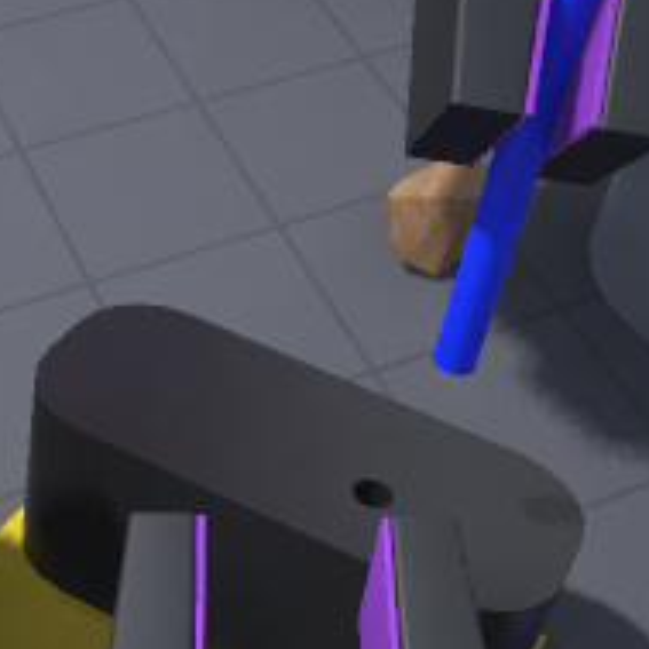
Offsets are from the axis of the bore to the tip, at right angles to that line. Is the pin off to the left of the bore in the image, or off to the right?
It's off to the right.
